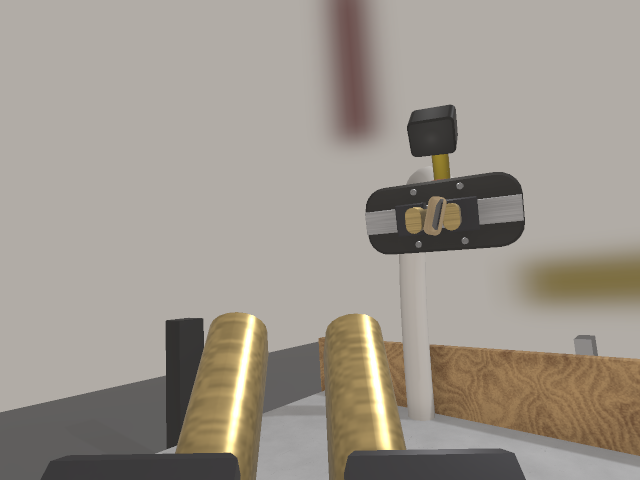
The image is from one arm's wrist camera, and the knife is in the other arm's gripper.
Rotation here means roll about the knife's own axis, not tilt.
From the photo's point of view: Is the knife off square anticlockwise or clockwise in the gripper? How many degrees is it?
clockwise, 16°
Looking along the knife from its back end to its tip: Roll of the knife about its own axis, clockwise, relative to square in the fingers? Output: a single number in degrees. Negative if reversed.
-16
